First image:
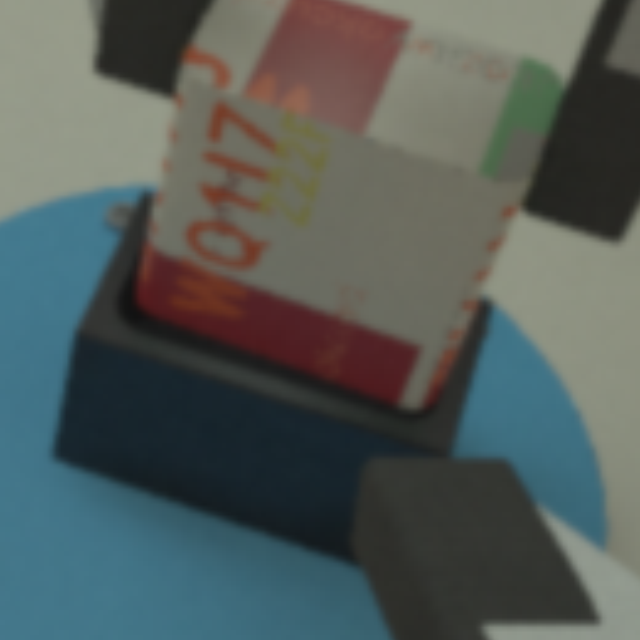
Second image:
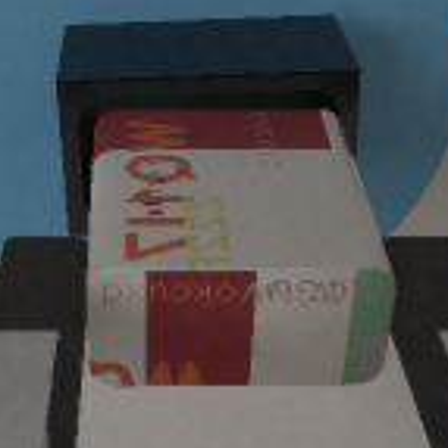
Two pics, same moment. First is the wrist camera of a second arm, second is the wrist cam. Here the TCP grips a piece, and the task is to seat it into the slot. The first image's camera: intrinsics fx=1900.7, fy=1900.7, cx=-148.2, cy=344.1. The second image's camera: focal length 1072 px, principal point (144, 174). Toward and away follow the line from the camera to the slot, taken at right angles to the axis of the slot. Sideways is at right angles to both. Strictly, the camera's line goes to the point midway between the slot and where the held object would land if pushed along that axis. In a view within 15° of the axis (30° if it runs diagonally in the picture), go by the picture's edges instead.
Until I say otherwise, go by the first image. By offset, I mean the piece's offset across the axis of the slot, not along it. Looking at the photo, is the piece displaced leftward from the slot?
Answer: No

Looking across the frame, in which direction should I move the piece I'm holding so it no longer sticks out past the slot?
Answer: To the left.

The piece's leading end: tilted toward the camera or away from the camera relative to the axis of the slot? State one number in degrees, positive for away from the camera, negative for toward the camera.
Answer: 4

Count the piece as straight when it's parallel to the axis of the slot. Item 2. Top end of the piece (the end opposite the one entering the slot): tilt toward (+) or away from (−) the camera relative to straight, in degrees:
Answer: 4°

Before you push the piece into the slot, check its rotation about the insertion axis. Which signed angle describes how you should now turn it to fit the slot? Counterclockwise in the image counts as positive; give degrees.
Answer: +2°

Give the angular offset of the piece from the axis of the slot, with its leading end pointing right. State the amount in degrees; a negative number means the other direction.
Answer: 0

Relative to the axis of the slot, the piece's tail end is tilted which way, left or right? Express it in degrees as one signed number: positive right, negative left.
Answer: 0
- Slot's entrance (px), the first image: (288, 314)
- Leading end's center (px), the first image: (300, 304)
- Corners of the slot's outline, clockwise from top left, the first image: (157, 208), (468, 306), (431, 430), (104, 322)
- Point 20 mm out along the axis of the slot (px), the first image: (326, 189)
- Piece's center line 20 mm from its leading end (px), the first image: (336, 187)
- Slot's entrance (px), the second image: (209, 157)
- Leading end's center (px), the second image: (216, 163)
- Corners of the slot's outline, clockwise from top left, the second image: (76, 99), (341, 88), (335, 212), (85, 221)
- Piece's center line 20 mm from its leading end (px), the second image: (227, 244)
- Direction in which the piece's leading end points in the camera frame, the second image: [-0.01, -0.53, 0.85]
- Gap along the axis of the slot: 2.1 mm
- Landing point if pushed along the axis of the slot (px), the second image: (215, 157)
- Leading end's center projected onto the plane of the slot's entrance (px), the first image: (296, 316)

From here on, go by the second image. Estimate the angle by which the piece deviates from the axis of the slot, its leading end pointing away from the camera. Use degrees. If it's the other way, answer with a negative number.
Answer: -4

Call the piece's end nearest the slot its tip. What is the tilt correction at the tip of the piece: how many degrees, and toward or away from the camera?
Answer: 4° away from the camera

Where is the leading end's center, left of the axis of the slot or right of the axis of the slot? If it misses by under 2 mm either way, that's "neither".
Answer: neither

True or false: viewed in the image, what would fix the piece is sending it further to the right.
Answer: False
